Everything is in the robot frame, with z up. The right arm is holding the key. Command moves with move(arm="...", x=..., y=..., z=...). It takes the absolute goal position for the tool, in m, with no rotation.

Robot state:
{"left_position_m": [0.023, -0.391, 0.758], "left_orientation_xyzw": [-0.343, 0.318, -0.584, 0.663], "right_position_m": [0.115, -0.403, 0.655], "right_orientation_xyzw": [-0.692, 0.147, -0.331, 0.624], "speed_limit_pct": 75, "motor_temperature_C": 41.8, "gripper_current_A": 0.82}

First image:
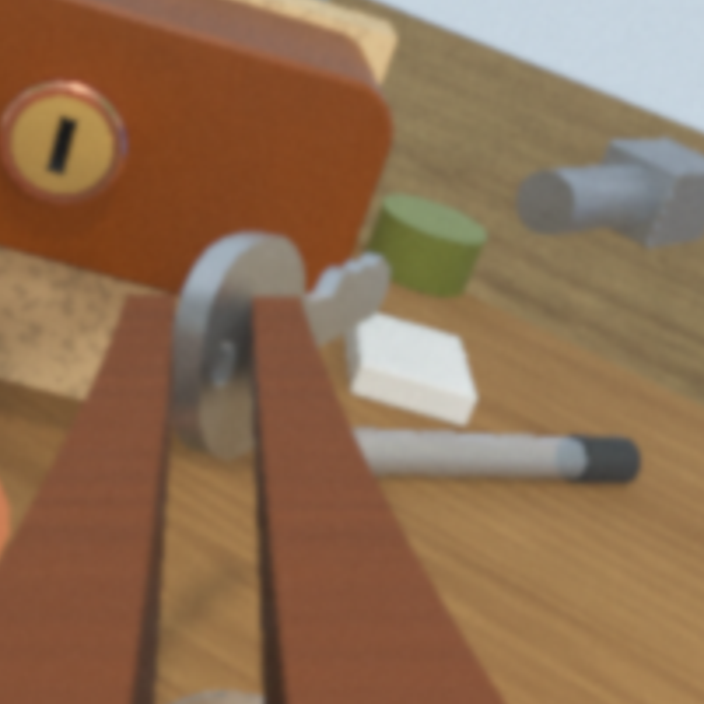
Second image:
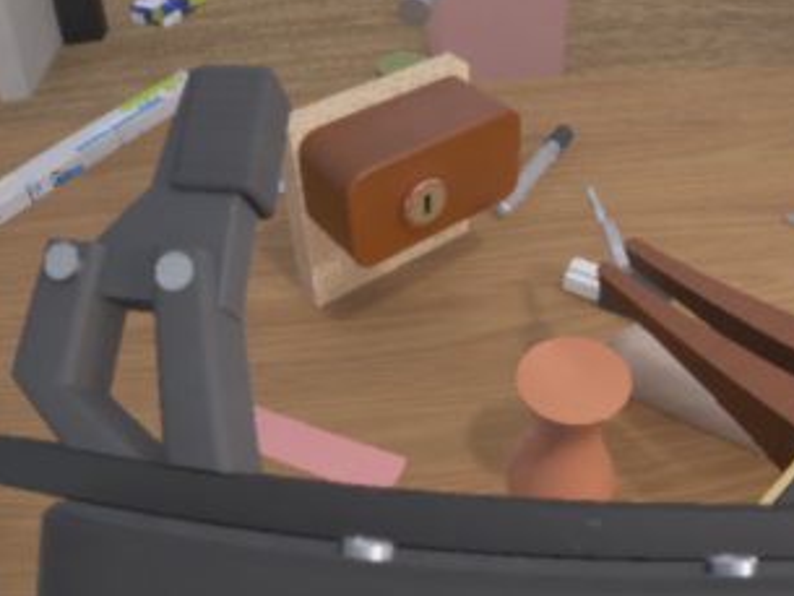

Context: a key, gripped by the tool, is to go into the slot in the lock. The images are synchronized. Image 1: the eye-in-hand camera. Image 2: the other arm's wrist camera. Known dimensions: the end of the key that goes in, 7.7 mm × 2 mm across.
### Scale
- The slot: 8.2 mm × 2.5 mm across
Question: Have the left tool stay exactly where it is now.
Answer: move(arm="left", x=0.023, y=-0.391, z=0.758)
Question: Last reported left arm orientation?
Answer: [-0.343, 0.318, -0.584, 0.663]
